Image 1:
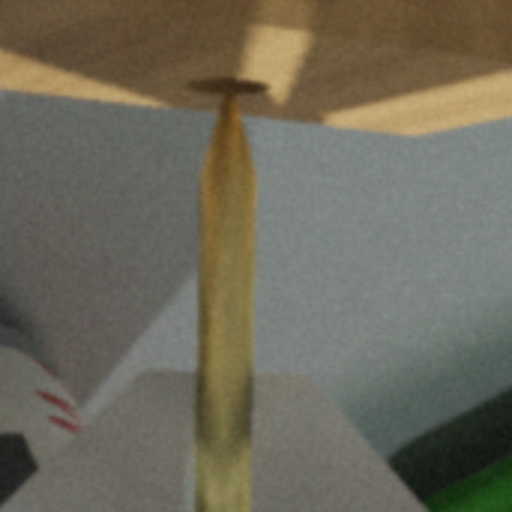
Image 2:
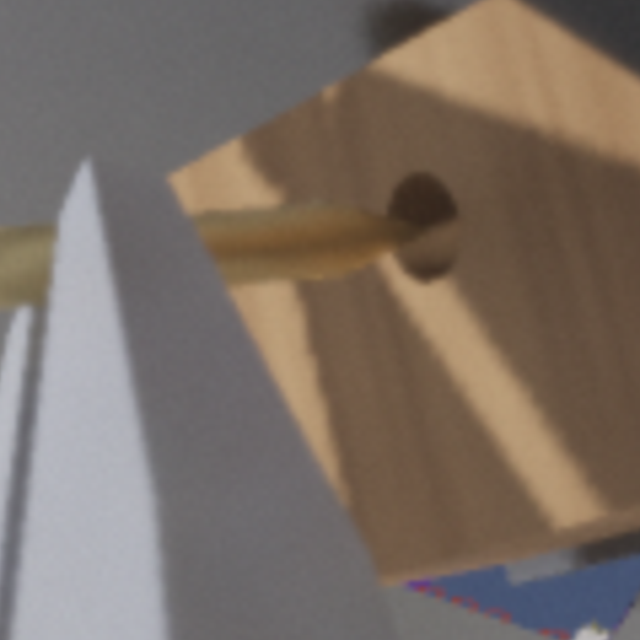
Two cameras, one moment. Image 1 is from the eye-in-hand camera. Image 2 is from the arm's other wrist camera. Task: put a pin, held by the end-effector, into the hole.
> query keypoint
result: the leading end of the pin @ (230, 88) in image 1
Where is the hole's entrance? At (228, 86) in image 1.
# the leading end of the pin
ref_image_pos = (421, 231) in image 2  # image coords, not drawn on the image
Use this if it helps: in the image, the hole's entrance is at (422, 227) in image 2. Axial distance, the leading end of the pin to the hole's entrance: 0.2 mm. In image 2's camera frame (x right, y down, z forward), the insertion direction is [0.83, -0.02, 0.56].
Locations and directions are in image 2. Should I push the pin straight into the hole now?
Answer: Yes. It's lined up and straight, so guide it straight in.
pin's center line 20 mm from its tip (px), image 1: (225, 337)
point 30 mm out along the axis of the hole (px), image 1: (221, 459)
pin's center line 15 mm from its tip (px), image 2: (230, 248)
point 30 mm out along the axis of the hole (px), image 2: (18, 262)
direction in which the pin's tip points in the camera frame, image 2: [0.83, -0.01, 0.56]
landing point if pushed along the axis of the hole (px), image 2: (422, 231)
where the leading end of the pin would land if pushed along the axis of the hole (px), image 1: (230, 86)
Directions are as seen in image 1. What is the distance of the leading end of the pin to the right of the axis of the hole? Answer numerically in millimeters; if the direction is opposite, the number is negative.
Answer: 0
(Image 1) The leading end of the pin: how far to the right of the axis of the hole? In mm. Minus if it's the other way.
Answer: 0
